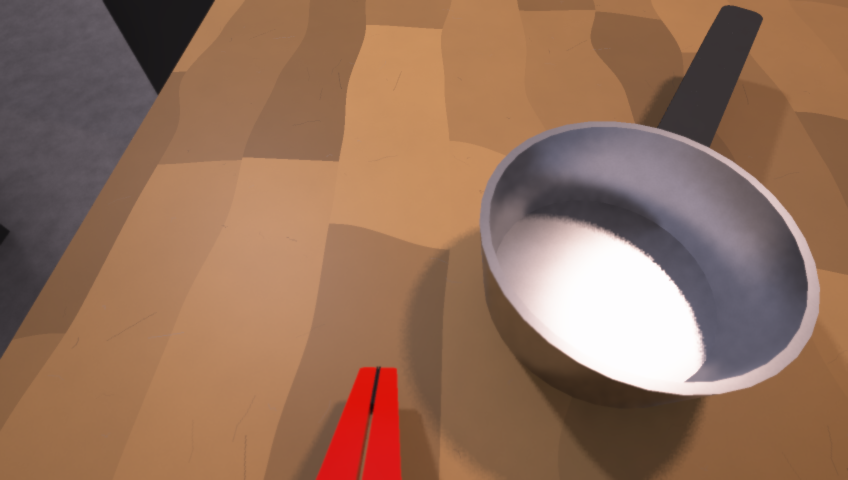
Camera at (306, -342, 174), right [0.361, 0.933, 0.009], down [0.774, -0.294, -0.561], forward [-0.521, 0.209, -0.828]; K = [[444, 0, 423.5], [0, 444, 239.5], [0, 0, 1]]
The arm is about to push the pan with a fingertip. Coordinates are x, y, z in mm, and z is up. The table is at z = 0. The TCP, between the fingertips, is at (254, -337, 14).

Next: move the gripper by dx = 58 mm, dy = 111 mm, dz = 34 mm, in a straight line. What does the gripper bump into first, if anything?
The pan

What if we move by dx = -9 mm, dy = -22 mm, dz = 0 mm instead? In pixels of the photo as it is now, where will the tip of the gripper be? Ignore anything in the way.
(313, 370)
